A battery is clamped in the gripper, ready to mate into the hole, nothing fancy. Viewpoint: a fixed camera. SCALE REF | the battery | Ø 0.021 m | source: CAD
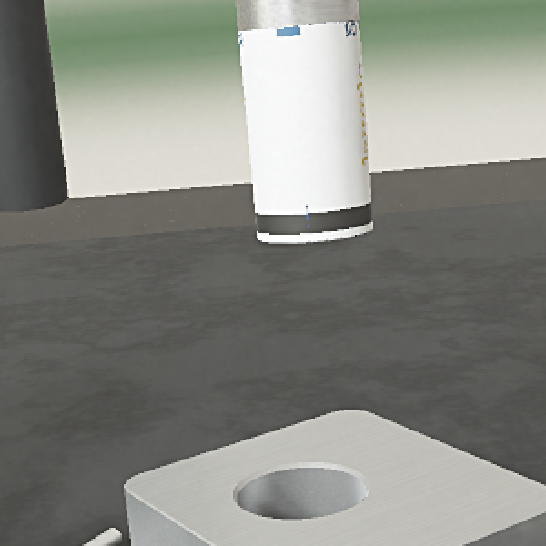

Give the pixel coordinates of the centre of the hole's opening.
[301, 489]

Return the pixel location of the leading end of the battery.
[315, 234]

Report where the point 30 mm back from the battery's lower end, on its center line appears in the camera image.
[301, 63]

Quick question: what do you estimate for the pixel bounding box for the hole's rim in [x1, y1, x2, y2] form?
[237, 463, 366, 517]

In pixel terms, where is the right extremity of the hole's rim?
[366, 485]

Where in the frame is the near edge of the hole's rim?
[302, 517]

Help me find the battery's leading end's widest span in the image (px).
116 px

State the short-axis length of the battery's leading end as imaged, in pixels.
16 px

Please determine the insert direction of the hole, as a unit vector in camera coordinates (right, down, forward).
[0.08, 0.92, 0.38]

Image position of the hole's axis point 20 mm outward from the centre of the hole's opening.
[293, 385]

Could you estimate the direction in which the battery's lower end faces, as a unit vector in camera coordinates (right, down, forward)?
[0.09, 0.96, 0.28]

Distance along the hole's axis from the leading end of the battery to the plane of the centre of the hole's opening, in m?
0.0418 m

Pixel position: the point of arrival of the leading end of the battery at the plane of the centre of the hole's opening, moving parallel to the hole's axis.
[328, 448]

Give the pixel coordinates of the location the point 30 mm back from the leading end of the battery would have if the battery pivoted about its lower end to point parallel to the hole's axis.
[305, 63]

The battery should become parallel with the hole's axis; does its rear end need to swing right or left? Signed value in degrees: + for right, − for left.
1

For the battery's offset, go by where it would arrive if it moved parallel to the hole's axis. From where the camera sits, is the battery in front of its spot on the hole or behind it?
behind

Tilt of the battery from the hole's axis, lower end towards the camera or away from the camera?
Towards
